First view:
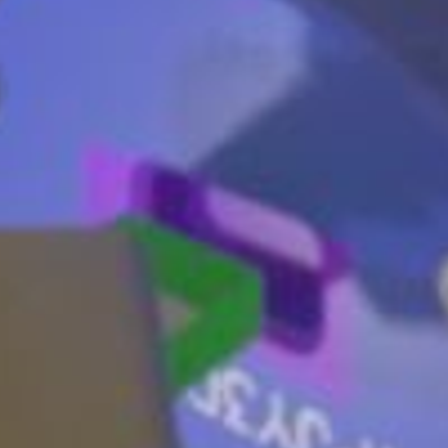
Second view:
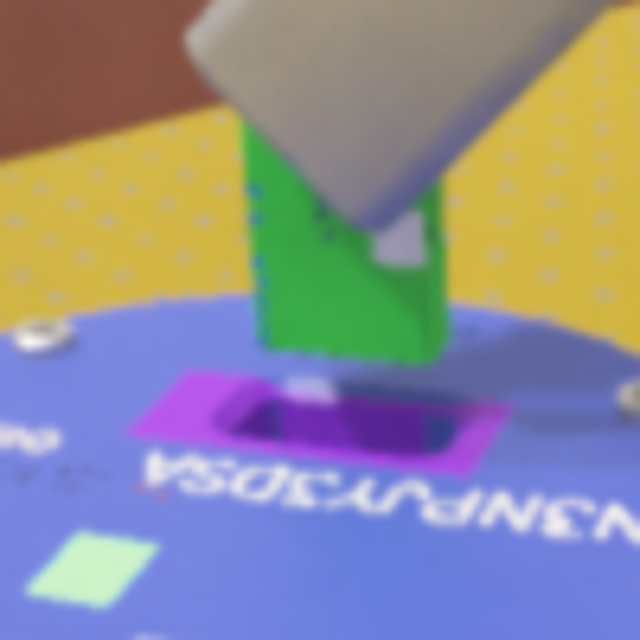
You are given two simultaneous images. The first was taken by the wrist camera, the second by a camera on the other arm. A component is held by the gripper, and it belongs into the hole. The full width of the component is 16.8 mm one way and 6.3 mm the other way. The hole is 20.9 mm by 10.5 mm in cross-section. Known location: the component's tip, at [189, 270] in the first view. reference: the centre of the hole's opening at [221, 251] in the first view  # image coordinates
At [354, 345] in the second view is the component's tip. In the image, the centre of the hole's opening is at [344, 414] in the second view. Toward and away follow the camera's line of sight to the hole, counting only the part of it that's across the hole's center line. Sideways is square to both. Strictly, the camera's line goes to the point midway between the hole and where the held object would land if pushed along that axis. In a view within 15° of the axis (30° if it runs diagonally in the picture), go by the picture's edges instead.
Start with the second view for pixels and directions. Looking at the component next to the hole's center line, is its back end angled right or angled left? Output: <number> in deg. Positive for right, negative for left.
0
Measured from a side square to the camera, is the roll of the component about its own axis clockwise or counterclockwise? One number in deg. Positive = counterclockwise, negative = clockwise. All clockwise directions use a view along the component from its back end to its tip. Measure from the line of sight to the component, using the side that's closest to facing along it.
-22
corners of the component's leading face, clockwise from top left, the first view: [123, 208], [262, 270], [262, 339], [123, 271]
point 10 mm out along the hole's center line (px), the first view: [158, 291]
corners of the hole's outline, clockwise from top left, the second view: [262, 380], [470, 401], [435, 452], [217, 427]
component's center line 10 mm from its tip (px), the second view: [347, 240]
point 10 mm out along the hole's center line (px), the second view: [336, 313]
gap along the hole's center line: 6.6 mm
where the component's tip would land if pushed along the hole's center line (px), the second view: [359, 411]
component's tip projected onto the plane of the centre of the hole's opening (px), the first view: [229, 245]
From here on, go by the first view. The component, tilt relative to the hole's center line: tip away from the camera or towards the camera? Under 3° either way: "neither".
neither
